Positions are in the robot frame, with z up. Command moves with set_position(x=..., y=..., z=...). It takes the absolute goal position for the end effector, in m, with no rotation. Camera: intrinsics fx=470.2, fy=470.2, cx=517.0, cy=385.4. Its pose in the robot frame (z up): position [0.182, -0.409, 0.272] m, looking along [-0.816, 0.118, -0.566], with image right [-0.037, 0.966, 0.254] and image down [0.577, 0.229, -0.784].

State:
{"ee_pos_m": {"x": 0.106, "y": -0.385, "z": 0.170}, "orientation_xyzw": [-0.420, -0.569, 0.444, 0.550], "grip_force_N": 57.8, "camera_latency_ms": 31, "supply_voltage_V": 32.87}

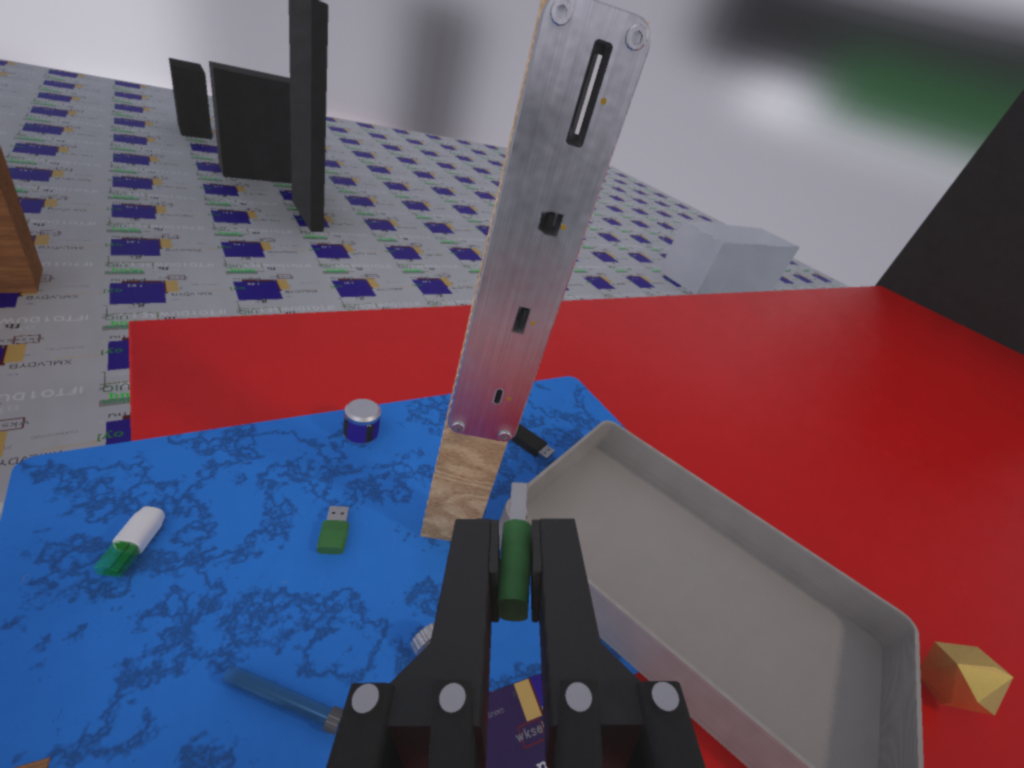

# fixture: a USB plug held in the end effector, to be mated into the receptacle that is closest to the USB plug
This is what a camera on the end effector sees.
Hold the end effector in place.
set_position(x=0.106, y=-0.385, z=0.170)
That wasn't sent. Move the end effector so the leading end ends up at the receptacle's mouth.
set_position(x=0.016, y=-0.390, z=0.178)
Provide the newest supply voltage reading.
32.87 V
